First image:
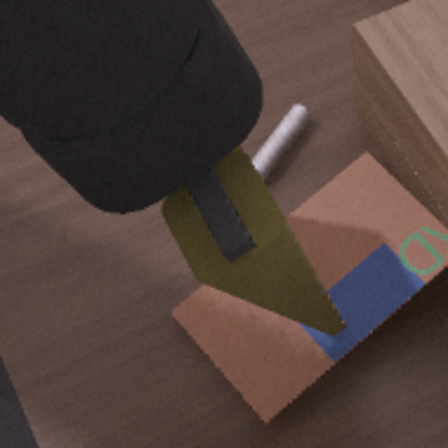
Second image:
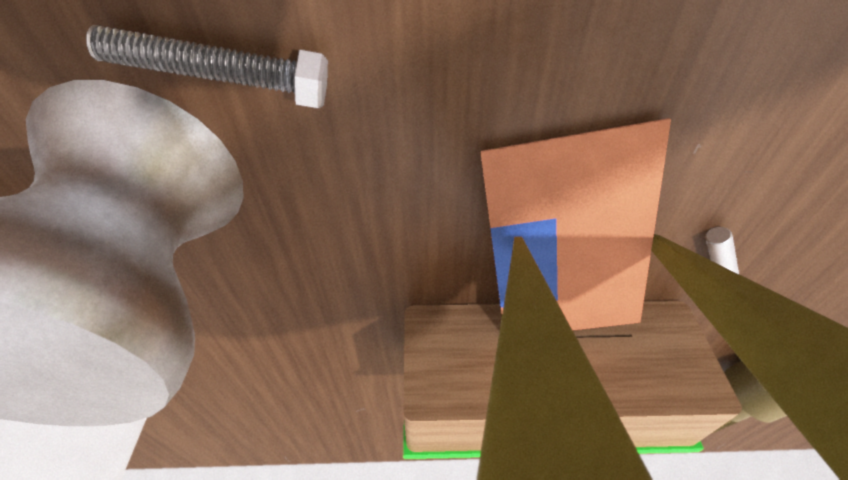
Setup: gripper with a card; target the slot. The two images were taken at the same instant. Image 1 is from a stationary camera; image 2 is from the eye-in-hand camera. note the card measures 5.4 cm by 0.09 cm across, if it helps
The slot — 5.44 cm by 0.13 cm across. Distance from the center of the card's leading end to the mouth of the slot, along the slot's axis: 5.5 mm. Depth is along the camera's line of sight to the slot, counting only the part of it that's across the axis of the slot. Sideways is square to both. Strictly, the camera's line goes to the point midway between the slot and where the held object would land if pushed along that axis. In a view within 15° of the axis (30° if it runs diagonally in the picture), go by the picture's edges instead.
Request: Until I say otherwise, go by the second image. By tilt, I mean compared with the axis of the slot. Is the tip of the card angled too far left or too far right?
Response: Too far right
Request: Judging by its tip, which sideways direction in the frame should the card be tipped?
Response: Left
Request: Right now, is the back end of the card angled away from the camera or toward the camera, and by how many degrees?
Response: Away from the camera, 2.4 degrees
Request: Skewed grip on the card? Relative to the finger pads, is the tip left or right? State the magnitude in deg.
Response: right, 11.3°
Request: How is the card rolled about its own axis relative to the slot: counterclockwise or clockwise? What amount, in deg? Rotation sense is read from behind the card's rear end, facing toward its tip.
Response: clockwise, 1.2°
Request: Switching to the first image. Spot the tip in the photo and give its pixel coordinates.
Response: (415,198)
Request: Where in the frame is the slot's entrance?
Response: (429,192)
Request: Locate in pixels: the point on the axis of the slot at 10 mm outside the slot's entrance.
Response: (404,204)
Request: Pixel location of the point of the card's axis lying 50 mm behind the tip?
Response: (303,294)
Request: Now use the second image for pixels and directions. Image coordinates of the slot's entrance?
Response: (567,336)
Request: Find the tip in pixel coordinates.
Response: (570,329)
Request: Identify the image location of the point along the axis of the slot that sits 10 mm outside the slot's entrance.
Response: (573,323)
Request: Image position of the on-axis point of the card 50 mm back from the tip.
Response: (571,233)
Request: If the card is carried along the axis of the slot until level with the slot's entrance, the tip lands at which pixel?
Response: (567,336)
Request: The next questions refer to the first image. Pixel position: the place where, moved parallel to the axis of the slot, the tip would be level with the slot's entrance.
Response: (429,192)
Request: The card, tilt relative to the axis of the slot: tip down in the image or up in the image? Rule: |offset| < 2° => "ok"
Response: up
